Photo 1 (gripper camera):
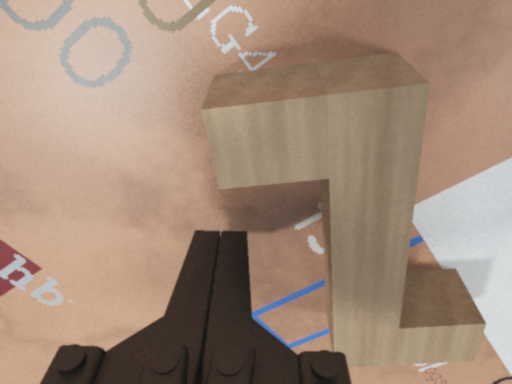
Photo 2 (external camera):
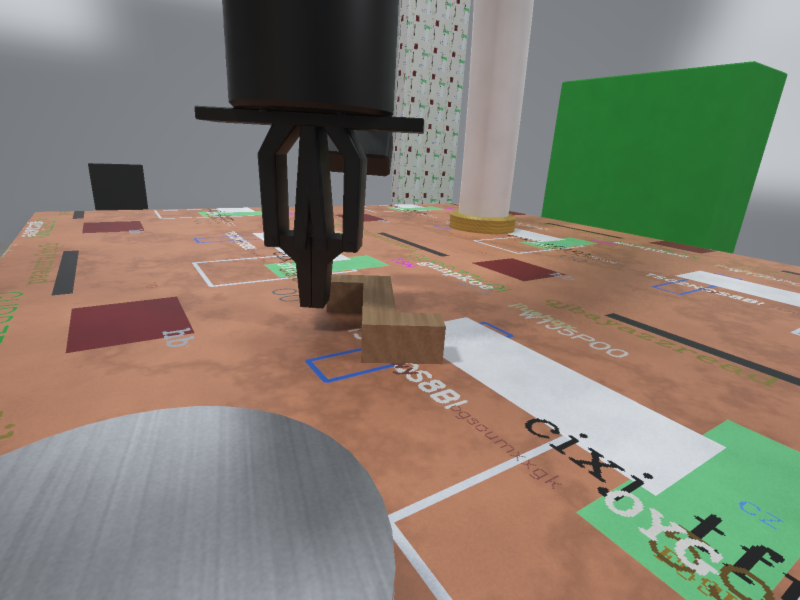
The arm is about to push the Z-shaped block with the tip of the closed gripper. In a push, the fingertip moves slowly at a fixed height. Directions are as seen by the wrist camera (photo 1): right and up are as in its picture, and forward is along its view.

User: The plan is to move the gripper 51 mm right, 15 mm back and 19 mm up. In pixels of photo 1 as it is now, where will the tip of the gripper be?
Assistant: [458, 175]

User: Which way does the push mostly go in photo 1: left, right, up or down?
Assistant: right

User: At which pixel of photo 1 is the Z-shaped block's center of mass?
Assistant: [360, 236]

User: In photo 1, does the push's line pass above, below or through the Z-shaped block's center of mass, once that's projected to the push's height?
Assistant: Above it

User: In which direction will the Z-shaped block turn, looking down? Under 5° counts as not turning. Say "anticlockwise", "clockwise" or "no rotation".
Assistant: clockwise

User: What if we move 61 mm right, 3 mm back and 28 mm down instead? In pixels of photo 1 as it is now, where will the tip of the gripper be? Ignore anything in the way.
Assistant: [470, 371]
